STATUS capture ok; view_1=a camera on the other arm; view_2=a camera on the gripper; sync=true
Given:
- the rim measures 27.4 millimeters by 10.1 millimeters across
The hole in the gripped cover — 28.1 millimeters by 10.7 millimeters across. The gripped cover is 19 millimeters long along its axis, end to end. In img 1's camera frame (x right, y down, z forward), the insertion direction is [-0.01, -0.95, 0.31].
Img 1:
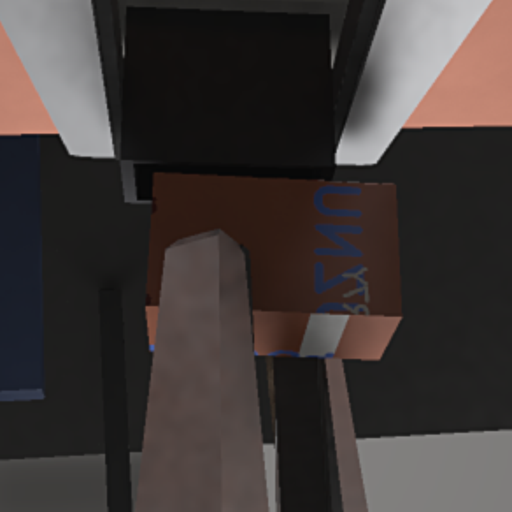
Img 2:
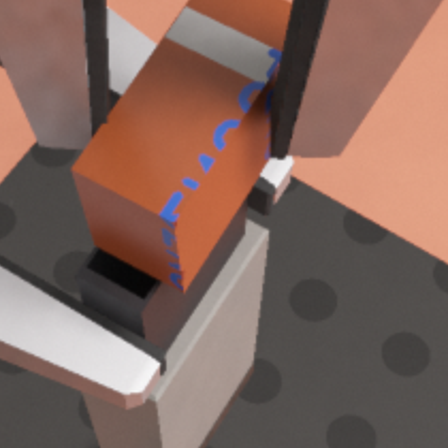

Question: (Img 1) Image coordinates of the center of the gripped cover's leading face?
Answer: (271, 206)
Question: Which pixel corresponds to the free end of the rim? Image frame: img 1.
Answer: (226, 185)
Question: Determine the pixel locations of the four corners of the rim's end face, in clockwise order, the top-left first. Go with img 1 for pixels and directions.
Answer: (119, 160), (336, 166), (324, 207), (124, 202)
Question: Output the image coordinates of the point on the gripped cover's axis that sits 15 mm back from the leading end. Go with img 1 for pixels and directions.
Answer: (269, 307)
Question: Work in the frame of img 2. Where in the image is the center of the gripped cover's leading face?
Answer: (201, 175)
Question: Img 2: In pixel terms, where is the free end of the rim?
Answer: (164, 211)
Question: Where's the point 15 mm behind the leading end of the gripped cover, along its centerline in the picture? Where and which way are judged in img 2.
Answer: (195, 108)
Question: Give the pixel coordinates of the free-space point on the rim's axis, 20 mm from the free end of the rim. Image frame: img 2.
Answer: (158, 123)
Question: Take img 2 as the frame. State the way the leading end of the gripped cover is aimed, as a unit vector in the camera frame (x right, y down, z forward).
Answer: [0.05, 0.27, 0.96]
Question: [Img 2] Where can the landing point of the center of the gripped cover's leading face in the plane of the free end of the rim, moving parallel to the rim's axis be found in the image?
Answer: (201, 183)
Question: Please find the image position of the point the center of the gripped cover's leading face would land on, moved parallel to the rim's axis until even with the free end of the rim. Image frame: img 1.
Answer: (270, 194)
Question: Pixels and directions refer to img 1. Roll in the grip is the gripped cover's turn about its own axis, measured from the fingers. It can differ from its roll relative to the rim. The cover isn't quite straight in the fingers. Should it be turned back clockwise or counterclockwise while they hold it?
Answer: It should be turned back counterclockwise, 31 degrees.
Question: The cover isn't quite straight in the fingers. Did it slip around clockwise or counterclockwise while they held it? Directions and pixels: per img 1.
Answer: It slipped around clockwise, 31 degrees.
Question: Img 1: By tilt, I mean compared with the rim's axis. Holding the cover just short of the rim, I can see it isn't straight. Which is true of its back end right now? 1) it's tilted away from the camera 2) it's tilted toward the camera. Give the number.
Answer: 2
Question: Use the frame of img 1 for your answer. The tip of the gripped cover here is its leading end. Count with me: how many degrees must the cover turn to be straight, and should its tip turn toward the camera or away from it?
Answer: 2 degrees, toward the camera.
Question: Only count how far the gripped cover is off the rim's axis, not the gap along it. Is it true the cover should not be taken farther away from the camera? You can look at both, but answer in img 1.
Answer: Yes
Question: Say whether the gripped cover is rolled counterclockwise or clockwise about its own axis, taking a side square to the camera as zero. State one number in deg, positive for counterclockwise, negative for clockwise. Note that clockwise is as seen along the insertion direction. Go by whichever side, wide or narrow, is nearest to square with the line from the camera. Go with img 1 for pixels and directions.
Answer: -5
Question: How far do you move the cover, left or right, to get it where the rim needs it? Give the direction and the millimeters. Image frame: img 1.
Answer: 5.8 mm left
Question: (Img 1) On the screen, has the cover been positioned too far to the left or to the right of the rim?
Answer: It has been positioned too far to the right.
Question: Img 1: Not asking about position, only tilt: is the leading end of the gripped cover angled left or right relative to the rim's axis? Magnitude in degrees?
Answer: right, 2°
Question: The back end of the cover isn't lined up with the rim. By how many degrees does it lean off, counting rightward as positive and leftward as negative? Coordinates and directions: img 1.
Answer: -2°
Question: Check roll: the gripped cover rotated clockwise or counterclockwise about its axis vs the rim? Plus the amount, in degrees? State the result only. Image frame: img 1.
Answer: 0°
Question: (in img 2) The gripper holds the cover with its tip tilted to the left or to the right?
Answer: The tip is tilted to the right.
